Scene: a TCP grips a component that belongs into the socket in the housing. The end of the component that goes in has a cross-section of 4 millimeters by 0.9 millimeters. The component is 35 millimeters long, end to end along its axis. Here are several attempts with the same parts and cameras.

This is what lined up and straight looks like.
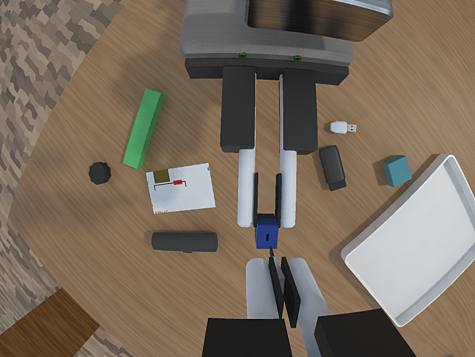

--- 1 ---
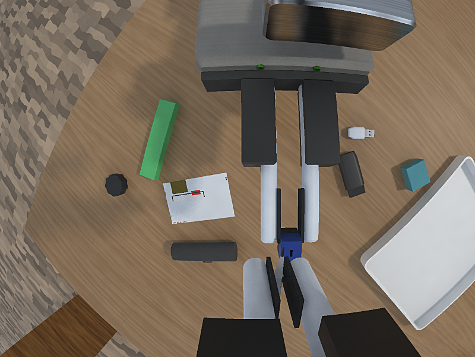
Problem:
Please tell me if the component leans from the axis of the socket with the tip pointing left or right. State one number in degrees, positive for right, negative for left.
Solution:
+10
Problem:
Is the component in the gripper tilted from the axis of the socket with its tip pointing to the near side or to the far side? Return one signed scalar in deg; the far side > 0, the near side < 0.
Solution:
+4
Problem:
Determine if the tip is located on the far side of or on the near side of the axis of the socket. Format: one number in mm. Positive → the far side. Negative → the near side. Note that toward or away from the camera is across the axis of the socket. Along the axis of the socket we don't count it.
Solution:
-9.3
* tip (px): (283, 250)
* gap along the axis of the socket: 12.1 mm

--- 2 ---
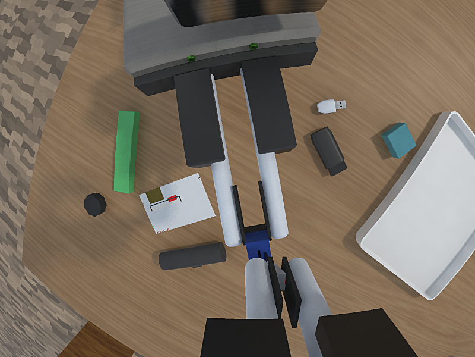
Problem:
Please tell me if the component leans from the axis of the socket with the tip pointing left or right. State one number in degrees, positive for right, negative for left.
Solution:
-7
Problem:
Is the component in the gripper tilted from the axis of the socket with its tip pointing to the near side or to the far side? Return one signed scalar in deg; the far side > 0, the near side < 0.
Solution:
+9
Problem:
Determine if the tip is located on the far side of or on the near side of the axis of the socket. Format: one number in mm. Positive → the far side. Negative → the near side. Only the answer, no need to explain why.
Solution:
+1.1
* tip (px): (264, 255)
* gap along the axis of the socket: 0.5 mm

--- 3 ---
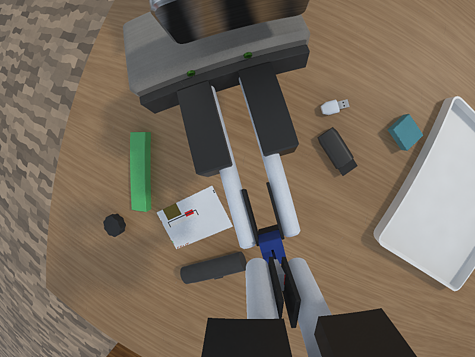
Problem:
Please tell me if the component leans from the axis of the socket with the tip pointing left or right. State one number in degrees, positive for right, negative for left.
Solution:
-2
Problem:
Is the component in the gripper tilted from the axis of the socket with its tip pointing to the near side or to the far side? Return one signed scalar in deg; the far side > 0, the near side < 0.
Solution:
+7
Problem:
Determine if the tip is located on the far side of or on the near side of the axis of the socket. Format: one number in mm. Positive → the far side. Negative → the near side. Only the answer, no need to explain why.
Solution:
0.0
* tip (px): (273, 255)
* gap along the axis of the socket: 2.6 mm

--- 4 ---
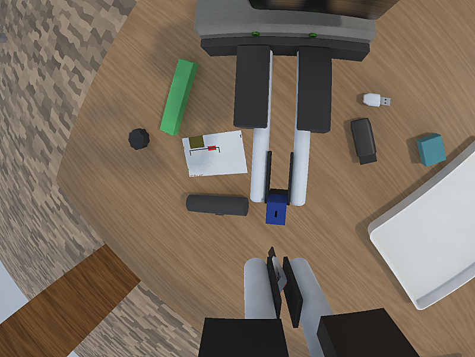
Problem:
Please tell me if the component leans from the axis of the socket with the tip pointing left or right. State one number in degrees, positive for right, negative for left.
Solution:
-10
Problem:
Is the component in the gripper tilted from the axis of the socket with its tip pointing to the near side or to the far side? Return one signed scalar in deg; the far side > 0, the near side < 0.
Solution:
+11
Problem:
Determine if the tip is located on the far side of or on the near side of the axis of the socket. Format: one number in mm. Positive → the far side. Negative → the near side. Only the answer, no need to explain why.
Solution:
+5.8
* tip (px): (270, 249)
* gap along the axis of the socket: 29.5 mm

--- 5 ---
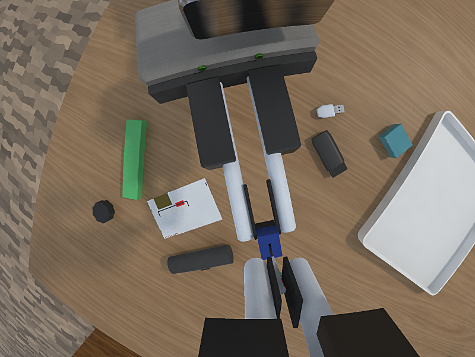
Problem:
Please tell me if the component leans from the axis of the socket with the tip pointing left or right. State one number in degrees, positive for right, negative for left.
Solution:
0
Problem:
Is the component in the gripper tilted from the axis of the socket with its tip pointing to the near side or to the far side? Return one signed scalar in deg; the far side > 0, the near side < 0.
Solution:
0
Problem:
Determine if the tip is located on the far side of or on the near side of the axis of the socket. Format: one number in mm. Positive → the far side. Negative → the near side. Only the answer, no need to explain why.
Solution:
-3.6
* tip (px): (270, 249)
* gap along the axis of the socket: 10.4 mm
